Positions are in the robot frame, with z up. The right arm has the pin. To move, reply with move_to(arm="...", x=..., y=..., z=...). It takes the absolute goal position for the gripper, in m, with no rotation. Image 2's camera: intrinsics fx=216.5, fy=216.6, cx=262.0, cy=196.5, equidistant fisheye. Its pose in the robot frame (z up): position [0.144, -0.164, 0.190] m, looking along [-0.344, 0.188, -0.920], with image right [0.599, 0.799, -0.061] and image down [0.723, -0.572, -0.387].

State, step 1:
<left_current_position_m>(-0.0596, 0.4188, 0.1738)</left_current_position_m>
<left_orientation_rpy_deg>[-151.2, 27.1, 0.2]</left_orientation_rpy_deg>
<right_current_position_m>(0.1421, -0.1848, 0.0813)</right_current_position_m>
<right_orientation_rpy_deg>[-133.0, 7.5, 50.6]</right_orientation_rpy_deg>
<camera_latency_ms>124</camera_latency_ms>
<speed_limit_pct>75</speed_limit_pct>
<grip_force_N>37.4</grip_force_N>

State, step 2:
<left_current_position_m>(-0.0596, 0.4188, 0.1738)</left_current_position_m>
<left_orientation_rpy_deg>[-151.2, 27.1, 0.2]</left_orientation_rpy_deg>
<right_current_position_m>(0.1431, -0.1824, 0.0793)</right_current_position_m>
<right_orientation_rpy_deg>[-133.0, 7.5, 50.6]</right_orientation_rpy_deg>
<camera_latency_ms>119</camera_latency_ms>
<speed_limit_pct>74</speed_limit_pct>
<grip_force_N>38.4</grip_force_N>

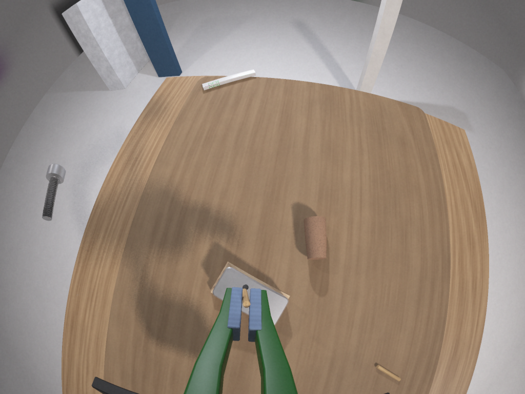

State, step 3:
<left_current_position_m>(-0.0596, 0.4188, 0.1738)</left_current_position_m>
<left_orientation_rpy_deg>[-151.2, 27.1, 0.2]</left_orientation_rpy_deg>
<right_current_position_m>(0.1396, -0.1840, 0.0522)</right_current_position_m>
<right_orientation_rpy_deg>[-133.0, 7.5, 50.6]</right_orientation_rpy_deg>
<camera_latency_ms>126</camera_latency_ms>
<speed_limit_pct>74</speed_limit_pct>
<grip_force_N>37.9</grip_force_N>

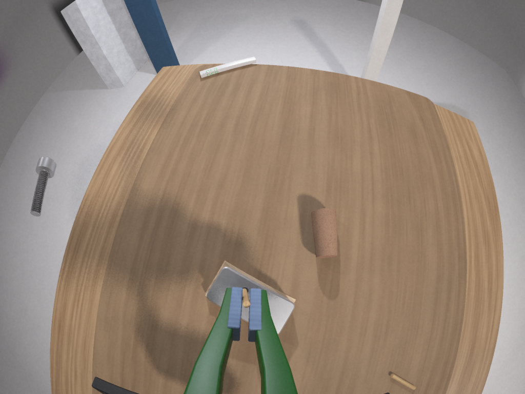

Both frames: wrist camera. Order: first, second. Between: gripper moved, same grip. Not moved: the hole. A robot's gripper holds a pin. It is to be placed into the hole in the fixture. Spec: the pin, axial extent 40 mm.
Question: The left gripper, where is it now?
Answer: (-0.0596, 0.4188, 0.1738)

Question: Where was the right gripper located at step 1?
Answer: (0.1421, -0.1848, 0.0813)
